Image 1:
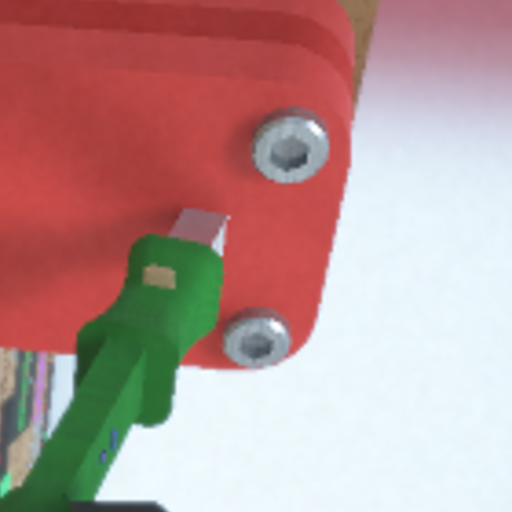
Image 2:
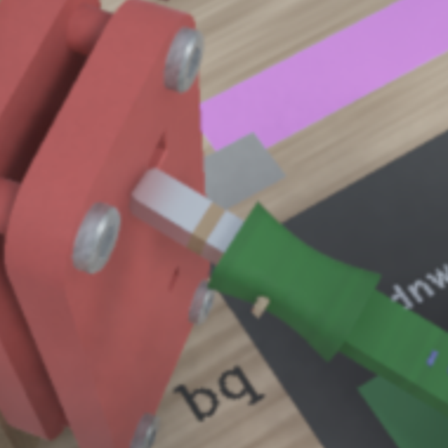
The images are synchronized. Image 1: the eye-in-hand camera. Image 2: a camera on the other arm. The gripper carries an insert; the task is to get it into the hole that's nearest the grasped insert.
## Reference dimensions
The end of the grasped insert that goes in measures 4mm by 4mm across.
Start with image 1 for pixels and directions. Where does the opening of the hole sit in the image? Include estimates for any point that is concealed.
x=161, y=272
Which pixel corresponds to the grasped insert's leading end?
x=205, y=227
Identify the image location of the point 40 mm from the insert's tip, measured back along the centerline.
x=66, y=480
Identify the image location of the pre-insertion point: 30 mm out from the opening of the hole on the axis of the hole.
x=124, y=501
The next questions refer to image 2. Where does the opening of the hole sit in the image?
x=158, y=156
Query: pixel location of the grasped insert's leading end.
x=138, y=188
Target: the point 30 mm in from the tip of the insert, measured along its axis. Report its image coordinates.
x=392, y=341
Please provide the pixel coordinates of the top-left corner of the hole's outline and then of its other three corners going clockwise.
x=164, y=129, x=167, y=150, x=151, y=182, x=149, y=162
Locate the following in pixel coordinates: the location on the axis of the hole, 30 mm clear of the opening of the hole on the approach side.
x=427, y=245
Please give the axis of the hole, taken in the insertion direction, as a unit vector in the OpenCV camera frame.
[-0.93, -0.31, 0.18]
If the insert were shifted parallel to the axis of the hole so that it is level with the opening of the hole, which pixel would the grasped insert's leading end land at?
x=132, y=186
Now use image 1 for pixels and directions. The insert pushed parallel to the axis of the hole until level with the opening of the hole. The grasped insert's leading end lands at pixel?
x=206, y=223
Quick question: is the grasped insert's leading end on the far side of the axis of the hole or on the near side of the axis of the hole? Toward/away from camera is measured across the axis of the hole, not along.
near side
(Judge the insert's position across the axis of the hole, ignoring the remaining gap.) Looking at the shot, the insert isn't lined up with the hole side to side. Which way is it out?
Right
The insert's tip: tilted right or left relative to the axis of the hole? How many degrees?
right, 11°
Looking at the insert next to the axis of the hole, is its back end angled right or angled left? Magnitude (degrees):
left, 11°
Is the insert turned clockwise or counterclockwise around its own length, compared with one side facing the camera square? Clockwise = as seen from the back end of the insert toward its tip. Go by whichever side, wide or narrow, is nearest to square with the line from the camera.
counterclockwise
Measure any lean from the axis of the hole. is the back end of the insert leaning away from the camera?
no
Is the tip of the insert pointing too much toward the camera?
No
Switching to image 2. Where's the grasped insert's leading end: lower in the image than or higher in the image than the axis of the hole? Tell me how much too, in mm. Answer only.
lower, 4 mm
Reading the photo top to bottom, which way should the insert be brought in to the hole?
Toward the top
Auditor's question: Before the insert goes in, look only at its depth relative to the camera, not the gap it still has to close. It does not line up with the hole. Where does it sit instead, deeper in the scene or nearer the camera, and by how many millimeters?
Nearer the camera, 6 mm
